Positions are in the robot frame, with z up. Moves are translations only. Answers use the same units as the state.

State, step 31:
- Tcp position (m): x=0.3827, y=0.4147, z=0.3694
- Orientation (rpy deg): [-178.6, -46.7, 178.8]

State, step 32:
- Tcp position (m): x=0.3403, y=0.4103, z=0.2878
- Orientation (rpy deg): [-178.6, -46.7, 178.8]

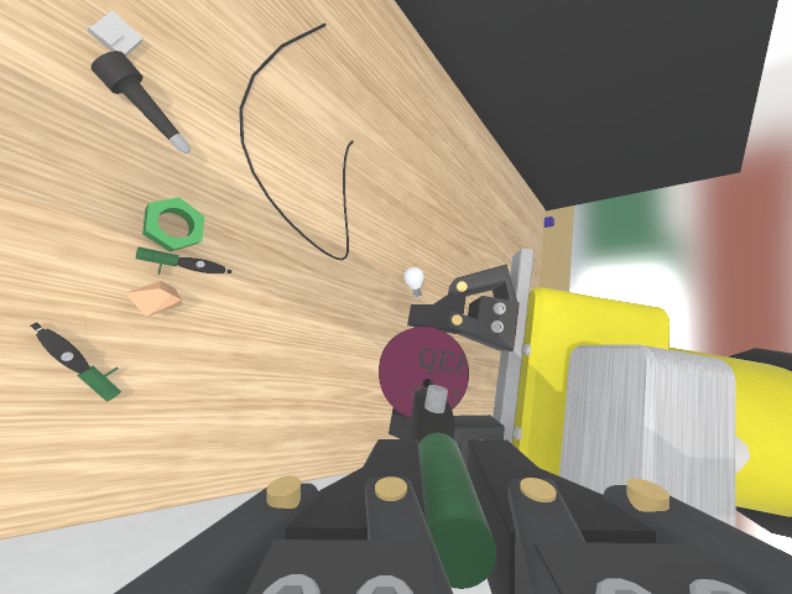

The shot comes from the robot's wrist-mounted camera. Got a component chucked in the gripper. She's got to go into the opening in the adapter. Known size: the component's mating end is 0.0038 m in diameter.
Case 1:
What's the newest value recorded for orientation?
[-178.6, -46.7, 178.8]
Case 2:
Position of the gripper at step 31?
x=0.3827, y=0.4147, z=0.3694
